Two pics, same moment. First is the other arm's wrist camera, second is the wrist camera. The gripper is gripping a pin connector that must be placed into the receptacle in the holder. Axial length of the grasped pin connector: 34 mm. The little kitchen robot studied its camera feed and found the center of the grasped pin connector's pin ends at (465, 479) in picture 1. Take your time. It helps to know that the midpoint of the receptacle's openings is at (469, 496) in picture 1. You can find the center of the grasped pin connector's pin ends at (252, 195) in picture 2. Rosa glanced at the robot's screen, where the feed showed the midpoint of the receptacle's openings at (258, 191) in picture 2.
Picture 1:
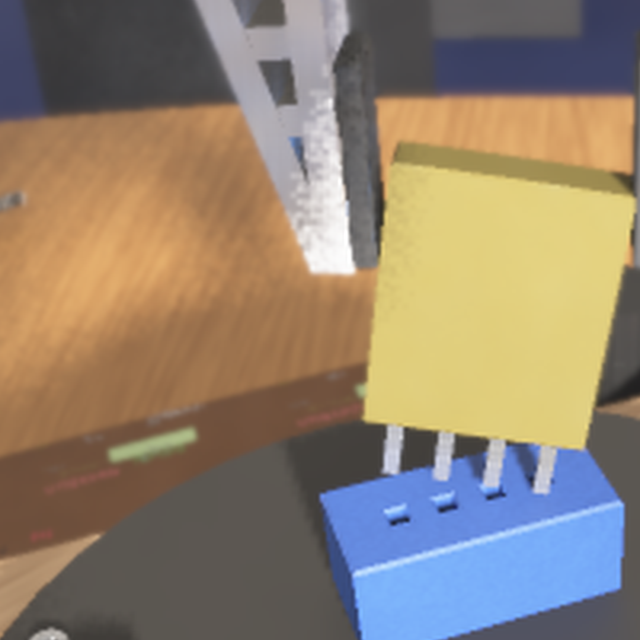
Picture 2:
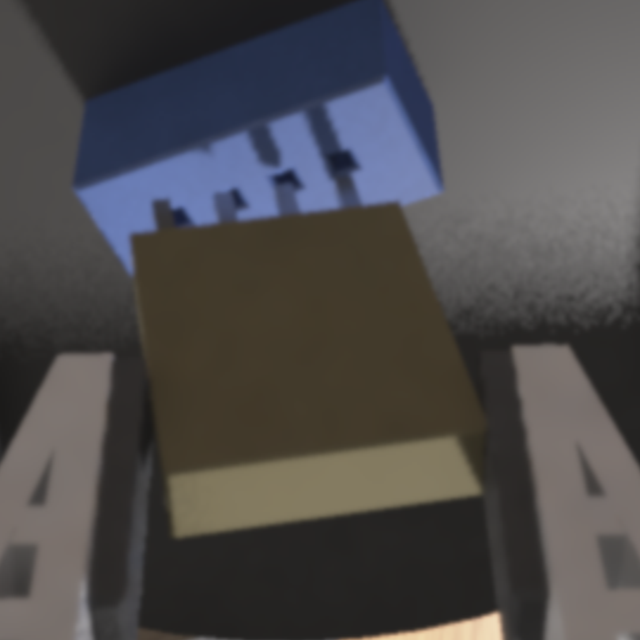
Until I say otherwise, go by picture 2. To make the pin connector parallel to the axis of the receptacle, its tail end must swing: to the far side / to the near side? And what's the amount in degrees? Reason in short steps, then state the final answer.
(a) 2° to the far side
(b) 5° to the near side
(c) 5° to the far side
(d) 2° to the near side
Leading end at (252, 195)
30 mm back along its center line: (318, 442)
If it were straight, that would be at (247, 475)
The difference has a component of 28.2 px to the near side
At about 10.0 px/mm, that's 28.2 / 10.0 = 2.8 mm
Its tail end leans asin(2.8 / 30) = 5° that way, so its leading end points to the far side
Final answer: c
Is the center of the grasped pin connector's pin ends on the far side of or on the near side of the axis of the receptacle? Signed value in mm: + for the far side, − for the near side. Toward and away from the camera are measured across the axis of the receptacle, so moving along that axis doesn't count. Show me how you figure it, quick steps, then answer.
Picture 2: leading end at (252, 195), receptacle at (258, 191)
Picture 1: leading end at (465, 479), receptacle at (469, 496)
Let g be the gap along the axis, d the offset away from picture 2's camera, and s the offset to the right in picture 2
s ≈ -0.4 mm
In picture 2 it looks 0.3 mm out along the axis: 0.63 g + 0.77 d = 0.3
In picture 1 it looks 1.8 mm out along the axis: 0.75 g - 0.65 d - 0.09 s = 1.8
Solving: g = 1.6 mm, d = -0.9 mm
Final answer: -0.9
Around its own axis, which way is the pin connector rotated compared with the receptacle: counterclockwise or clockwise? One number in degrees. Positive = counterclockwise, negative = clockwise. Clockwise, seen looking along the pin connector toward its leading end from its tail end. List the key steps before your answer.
Across its leading end, its midline runs from (151, 207) to (352, 183)
Matched to the receptacle, that would run from (162, 238) to (344, 152)
So it's rolled about 22° clockwise
Final answer: -22
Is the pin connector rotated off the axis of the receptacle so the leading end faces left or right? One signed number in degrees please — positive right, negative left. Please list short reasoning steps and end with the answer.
Leading end at (252, 195)
30 mm back along its center line: (318, 442)
If it were straight, that would be at (247, 475)
The difference has a component of 70.0 px right
At about 14.73 px/mm, that's 70.0 / 14.73 = 4.8 mm
Its tail end leans asin(4.8 / 30) = 9° that way, so its leading end points left
Final answer: -9
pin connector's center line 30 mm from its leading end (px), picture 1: (508, 209)
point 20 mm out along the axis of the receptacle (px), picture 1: (460, 333)
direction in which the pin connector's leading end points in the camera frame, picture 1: [-0.14, 0.78, 0.61]
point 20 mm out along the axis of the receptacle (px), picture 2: (255, 362)
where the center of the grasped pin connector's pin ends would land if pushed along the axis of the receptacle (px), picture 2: (253, 183)
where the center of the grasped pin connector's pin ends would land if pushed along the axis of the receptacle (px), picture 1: (466, 491)
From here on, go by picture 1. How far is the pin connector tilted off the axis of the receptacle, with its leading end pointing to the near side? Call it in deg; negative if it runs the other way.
4
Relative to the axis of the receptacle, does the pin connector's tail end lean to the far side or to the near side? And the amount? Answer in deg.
far side, 4°
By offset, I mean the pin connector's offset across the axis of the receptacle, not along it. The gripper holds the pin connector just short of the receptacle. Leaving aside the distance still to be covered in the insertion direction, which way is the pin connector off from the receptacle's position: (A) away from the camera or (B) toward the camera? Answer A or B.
A
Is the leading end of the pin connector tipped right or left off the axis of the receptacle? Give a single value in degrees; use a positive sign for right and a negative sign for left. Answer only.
-10
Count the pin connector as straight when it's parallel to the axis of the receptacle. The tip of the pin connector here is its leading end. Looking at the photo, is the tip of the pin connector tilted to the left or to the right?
To the left.
